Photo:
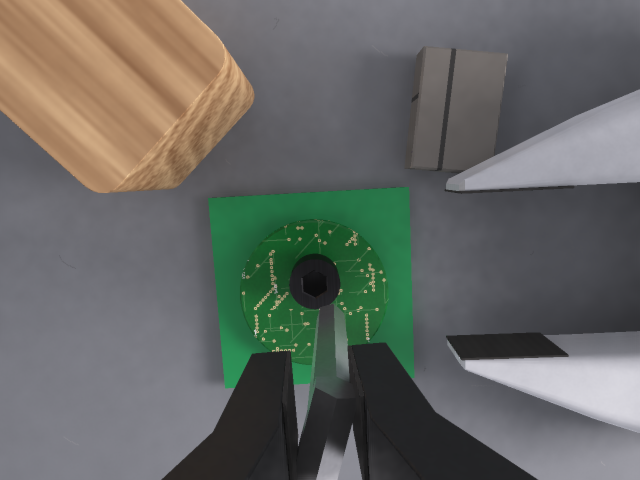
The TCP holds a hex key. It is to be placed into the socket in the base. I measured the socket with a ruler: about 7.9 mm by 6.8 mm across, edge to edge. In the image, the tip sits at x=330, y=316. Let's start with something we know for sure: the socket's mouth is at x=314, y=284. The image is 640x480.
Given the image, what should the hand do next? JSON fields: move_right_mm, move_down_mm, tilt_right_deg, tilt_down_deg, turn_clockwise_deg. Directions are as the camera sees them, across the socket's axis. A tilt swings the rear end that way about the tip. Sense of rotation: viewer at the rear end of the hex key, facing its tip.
{"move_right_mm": -4.1, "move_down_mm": -5.3, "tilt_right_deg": 2, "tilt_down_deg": 2, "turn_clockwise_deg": -17}
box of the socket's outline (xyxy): [302, 271, 326, 297]
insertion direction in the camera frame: [-0.01, -0.13, 0.99]
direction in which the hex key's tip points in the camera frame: [0.02, -0.10, 0.99]
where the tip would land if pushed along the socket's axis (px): x=328, y=302
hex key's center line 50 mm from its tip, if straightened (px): x=340, y=420
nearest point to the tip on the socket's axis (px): x=314, y=296
